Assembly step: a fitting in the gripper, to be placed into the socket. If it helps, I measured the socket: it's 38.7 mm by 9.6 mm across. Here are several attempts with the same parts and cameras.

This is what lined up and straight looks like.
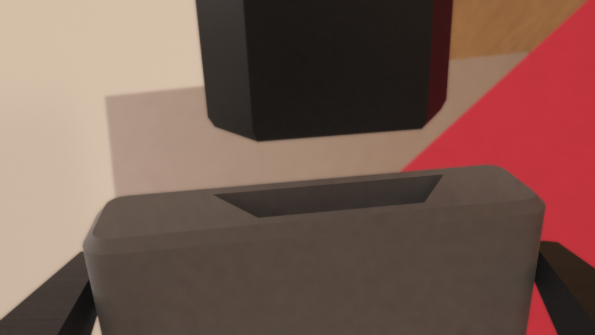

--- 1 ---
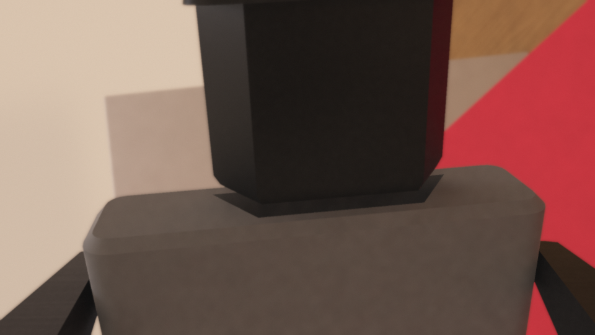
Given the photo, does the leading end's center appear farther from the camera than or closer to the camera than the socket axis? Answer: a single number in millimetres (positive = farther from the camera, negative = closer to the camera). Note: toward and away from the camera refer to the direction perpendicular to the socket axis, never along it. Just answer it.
0
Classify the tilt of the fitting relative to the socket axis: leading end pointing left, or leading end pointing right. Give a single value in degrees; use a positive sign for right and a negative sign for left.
0
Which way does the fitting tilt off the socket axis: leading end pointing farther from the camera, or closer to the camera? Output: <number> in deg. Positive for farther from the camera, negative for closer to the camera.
0
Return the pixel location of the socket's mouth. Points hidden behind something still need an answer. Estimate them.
(336, 196)
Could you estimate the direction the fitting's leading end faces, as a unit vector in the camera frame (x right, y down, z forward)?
[0.04, 0.93, 0.37]
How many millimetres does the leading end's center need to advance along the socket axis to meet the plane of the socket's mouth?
2 mm

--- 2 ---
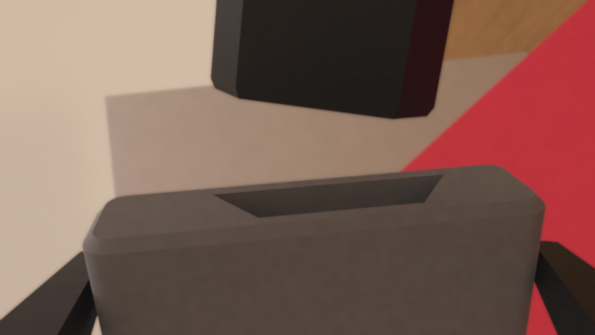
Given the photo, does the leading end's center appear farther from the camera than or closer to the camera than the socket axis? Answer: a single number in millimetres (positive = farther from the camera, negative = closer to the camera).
6
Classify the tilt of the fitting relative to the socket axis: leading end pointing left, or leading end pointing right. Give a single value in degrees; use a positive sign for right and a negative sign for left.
-9
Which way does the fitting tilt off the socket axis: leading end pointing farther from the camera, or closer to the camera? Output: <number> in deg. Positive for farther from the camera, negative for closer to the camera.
-8
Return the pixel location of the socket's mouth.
(336, 196)
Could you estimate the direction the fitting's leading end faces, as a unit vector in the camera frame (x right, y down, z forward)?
[-0.12, 0.96, 0.25]
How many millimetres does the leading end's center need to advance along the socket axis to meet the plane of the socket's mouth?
13 mm

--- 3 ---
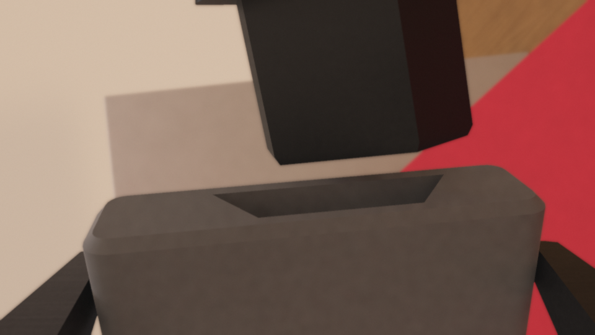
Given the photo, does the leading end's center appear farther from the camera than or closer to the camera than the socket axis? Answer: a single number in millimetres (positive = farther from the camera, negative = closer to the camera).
8
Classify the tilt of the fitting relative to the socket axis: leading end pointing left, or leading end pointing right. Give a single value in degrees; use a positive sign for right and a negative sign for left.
10
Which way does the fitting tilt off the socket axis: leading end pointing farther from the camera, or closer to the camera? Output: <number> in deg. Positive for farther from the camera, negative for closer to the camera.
-9
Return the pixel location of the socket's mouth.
(336, 196)
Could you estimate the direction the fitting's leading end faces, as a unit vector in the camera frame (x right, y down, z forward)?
[0.20, 0.96, 0.20]
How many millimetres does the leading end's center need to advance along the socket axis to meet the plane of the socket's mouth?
4 mm

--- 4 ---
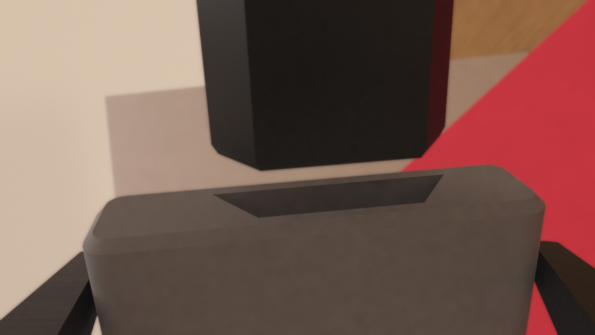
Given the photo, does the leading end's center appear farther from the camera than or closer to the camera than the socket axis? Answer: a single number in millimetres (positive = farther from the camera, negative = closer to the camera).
0
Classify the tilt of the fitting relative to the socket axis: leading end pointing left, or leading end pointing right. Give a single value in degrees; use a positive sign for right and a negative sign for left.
0
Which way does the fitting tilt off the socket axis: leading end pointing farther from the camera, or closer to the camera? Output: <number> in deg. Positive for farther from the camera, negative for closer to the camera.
0
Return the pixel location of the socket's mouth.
(336, 196)
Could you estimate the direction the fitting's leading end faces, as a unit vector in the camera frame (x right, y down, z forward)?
[0.04, 0.93, 0.37]
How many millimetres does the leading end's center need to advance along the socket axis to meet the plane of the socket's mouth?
7 mm

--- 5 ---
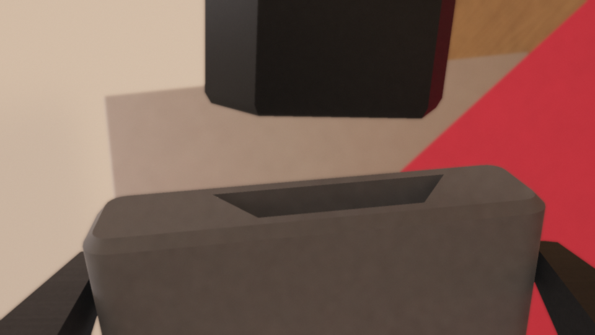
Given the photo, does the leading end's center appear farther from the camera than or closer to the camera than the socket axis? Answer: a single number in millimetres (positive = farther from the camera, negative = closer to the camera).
0
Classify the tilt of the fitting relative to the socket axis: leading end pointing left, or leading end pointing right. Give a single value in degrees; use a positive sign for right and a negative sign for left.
-5
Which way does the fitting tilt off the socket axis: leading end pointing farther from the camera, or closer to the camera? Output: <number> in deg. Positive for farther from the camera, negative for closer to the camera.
-5
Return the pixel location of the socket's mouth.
(336, 196)
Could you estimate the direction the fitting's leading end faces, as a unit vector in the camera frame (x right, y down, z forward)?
[-0.05, 0.95, 0.30]
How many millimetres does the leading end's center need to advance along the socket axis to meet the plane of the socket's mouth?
14 mm

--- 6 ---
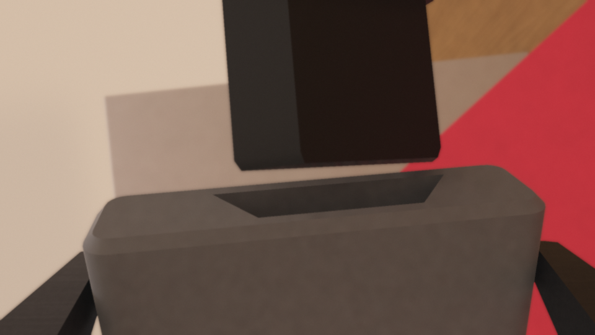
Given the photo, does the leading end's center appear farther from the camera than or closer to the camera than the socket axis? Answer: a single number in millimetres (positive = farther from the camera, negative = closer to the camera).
1
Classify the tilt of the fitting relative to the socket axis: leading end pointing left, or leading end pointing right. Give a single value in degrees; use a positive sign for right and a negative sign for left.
5
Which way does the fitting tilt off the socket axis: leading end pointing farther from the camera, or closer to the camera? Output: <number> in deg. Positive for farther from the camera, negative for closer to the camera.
-26
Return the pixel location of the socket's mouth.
(336, 196)
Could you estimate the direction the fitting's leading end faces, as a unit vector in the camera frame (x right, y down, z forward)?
[0.08, 0.99, -0.08]
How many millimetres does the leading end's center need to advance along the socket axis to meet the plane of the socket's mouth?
5 mm

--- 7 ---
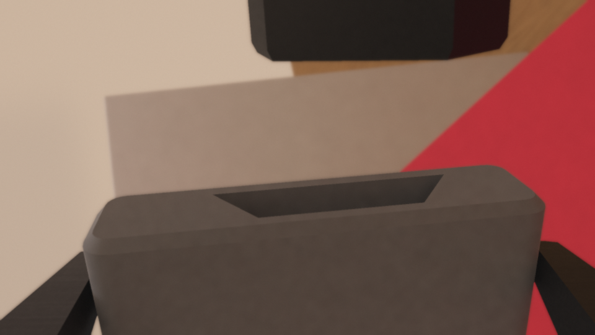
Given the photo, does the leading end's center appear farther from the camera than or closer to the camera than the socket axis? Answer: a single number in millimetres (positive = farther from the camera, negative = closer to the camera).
-1
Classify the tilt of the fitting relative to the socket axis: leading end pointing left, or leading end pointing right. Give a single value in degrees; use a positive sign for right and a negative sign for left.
1
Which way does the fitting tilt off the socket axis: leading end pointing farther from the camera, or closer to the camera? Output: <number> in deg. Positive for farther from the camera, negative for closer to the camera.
-2
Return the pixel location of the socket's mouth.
(336, 196)
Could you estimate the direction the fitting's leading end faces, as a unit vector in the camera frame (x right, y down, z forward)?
[0.06, 0.94, 0.34]
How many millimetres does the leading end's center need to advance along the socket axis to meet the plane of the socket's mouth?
22 mm
